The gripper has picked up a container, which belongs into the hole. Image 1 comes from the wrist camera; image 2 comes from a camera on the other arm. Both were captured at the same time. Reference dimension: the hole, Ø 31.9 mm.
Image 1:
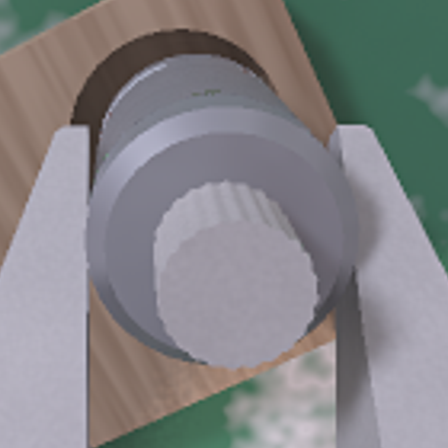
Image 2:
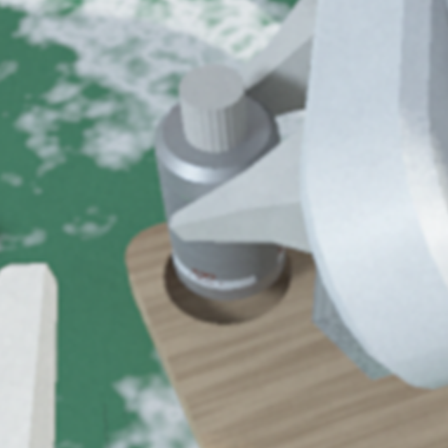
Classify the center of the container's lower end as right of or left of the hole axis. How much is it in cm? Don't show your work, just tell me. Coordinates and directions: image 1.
Right, 0.22 cm

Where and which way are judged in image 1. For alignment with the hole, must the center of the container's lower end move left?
Yes
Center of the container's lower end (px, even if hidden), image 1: (192, 146)
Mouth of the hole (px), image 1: (177, 139)
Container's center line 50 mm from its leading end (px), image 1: (228, 268)
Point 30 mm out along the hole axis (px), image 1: (196, 195)
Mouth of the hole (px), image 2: (227, 273)
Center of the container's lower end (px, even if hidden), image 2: (230, 261)
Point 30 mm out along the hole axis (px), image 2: (218, 187)
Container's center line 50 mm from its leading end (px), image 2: (214, 110)
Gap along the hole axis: 0.21 cm
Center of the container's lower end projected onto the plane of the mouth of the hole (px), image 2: (231, 266)
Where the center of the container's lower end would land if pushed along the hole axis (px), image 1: (191, 143)

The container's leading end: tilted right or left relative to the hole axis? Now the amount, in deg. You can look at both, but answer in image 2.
0 deg

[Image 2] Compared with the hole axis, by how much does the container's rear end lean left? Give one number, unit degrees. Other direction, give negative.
0
